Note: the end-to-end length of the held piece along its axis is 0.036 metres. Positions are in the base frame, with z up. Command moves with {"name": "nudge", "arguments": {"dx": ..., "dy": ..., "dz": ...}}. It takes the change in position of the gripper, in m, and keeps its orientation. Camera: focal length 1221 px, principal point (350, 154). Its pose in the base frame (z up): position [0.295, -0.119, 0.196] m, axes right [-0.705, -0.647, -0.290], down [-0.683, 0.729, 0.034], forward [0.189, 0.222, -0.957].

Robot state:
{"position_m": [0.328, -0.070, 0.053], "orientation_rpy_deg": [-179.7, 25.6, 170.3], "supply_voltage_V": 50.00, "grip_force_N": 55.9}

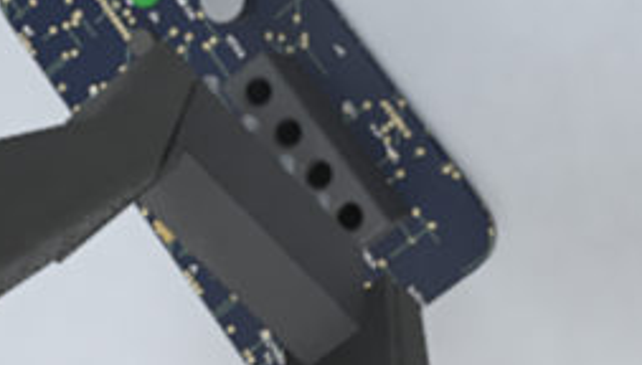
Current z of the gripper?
0.053

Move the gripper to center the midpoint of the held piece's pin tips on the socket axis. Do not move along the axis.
{"name": "nudge", "arguments": {"dx": -0.002, "dy": 0.000, "dz": 0.000}}

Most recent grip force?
55.9 N
